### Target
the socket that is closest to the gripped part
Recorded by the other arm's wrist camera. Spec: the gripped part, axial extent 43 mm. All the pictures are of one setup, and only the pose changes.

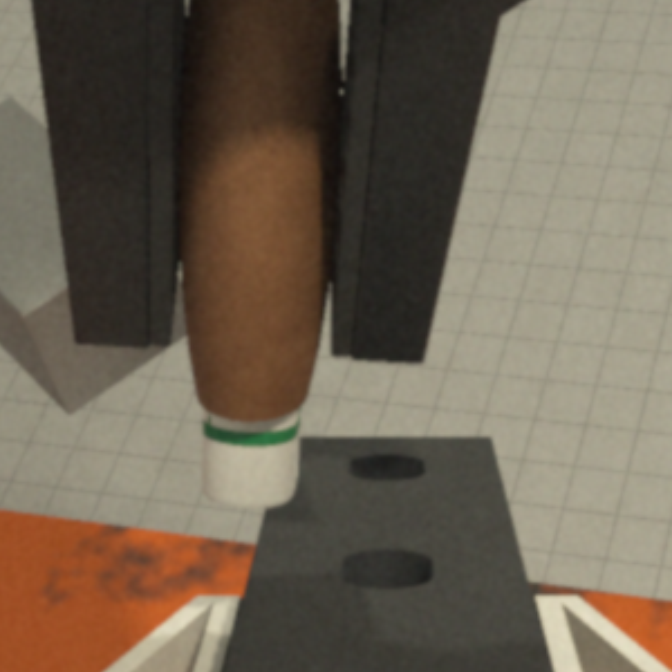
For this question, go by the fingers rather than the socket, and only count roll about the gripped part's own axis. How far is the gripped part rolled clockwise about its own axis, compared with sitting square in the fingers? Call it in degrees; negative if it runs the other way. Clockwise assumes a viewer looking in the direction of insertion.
4

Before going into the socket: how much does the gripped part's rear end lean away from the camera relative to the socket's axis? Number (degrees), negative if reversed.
-5

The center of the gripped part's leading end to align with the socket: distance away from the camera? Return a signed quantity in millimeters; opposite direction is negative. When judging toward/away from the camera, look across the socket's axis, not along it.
6.0

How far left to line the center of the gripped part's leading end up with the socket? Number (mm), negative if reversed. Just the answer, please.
-10.8

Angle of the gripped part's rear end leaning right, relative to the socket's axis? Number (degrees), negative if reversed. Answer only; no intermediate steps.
3
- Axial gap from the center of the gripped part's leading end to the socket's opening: 8.5 mm

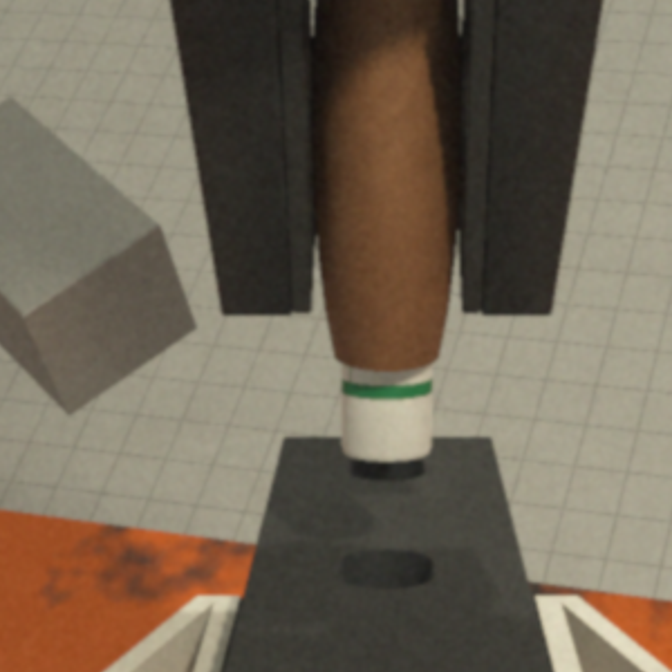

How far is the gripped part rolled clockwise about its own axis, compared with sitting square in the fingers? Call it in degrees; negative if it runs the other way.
0

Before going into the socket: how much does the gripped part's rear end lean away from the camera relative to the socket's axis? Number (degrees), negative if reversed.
0

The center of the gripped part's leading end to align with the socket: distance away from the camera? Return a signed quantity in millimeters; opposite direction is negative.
0.0

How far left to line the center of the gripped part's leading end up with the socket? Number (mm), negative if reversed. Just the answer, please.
0.0

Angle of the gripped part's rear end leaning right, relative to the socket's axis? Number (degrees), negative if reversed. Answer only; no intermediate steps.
0
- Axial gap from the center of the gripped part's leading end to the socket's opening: 10.2 mm

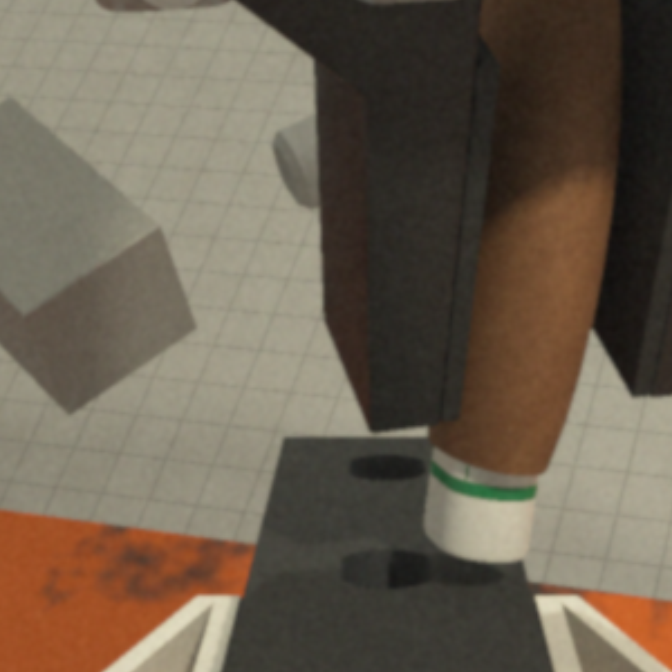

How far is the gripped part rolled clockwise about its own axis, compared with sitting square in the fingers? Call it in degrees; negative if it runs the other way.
0

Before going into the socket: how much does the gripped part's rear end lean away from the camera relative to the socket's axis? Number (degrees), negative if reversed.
1

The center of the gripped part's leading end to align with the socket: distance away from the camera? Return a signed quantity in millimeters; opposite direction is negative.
4.1

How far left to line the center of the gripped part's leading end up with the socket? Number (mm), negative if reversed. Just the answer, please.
7.0

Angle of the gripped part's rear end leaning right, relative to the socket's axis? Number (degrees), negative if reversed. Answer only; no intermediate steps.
7
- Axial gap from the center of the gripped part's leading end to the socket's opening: 3.3 mm

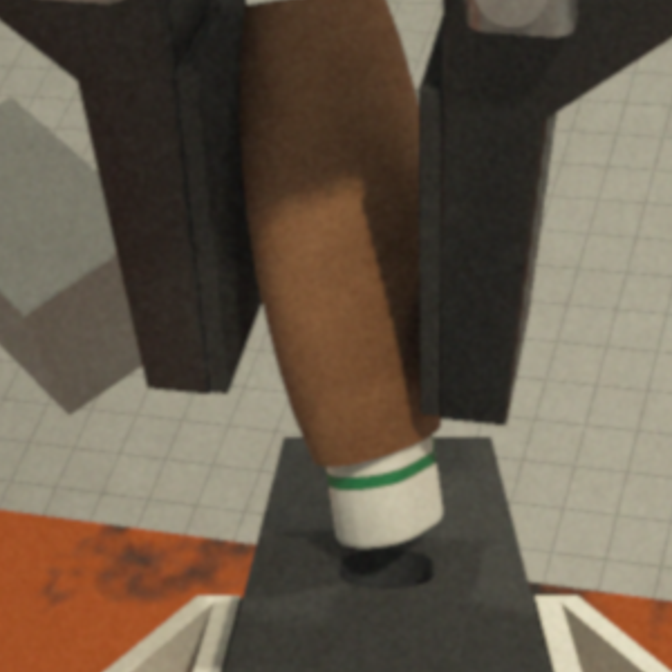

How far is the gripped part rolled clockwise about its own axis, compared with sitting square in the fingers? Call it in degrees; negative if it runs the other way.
19

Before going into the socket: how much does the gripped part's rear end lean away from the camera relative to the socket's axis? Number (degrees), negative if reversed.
0

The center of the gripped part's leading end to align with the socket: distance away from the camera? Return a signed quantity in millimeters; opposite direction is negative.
-4.1

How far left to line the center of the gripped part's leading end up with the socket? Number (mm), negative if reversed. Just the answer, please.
0.4

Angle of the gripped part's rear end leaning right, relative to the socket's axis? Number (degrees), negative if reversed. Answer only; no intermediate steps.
-8
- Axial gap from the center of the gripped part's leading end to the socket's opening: 2.2 mm

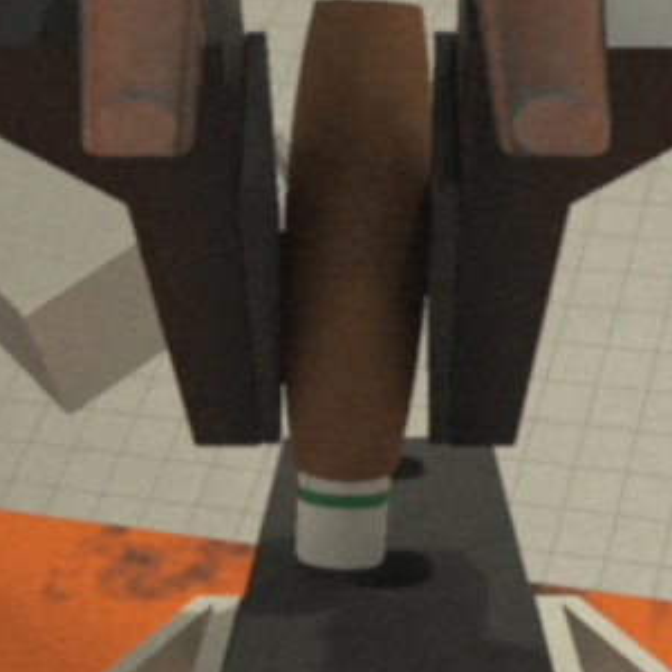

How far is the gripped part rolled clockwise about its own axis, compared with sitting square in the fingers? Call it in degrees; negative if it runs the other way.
0

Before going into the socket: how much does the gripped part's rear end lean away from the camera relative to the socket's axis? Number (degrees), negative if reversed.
2

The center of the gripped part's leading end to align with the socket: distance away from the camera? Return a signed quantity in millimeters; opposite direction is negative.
-0.1

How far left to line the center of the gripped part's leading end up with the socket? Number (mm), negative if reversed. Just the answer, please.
-3.8

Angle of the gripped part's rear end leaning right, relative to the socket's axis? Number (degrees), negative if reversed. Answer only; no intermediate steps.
3
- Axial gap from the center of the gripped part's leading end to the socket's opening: 1.3 mm

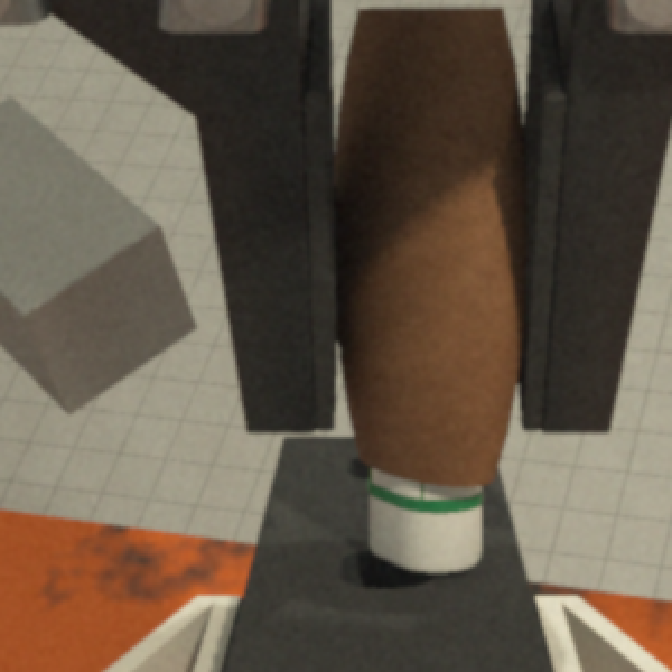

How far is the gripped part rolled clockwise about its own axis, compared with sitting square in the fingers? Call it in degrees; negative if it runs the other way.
-31

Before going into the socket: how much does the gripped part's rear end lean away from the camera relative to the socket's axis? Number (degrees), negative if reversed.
0

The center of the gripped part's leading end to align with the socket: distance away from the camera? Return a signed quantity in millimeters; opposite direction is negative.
-0.8

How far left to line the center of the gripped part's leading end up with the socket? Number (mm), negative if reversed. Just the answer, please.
3.1

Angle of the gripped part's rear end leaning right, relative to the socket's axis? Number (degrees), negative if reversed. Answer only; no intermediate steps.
0
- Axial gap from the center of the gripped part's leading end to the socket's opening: 0.9 mm

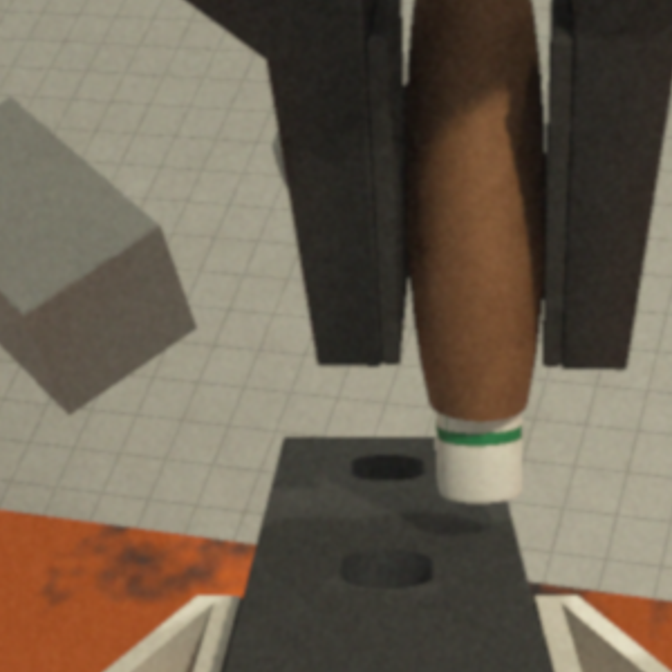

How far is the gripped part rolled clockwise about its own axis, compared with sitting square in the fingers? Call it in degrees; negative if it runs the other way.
-5

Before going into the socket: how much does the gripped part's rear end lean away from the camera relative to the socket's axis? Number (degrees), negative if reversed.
-1

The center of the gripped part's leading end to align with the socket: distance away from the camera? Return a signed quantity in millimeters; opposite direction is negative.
-9.5

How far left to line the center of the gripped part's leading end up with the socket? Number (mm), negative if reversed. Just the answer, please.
7.7

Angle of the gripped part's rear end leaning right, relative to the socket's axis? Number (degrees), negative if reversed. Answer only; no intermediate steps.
-2
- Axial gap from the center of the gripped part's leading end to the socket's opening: 4.5 mm

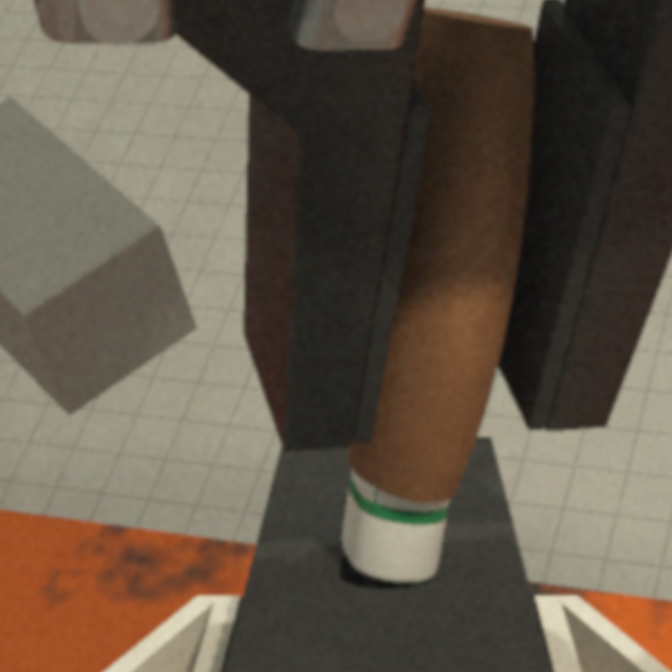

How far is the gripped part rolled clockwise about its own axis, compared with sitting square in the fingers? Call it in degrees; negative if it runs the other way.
6

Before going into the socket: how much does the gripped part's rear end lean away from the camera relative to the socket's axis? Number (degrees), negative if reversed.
-3

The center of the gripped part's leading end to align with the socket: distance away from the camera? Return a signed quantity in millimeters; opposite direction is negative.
0.0

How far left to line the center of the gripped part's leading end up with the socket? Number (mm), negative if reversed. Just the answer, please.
0.1

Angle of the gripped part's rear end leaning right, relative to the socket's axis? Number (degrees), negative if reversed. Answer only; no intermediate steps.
8
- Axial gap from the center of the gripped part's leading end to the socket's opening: 0.8 mm
